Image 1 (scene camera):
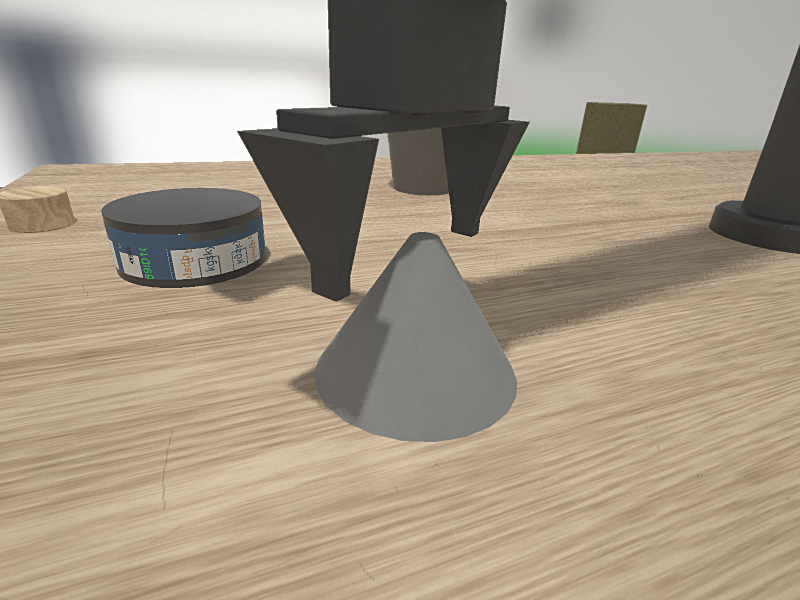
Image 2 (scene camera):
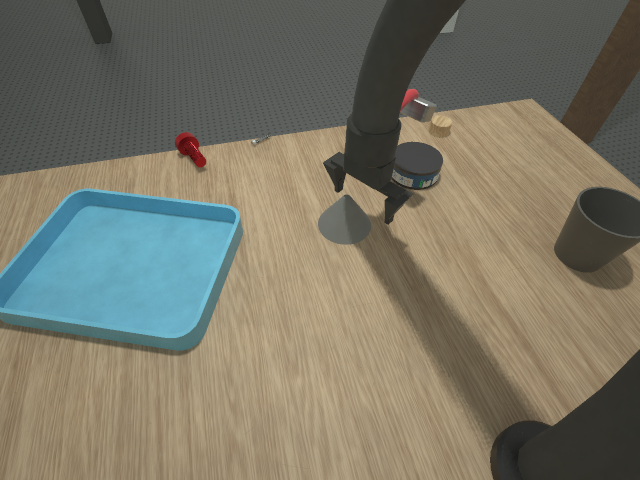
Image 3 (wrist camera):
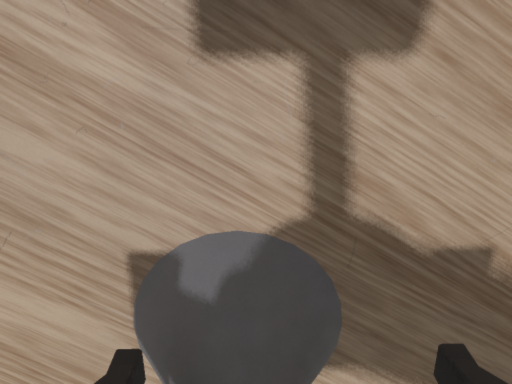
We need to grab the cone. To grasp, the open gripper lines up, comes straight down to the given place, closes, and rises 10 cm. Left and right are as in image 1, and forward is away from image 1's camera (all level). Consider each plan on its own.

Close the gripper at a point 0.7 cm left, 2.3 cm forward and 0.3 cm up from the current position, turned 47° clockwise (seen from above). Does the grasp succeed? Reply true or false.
false

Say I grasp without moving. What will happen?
A finger catches its edge, and pushes it aside.

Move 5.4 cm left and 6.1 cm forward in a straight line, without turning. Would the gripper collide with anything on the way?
No.
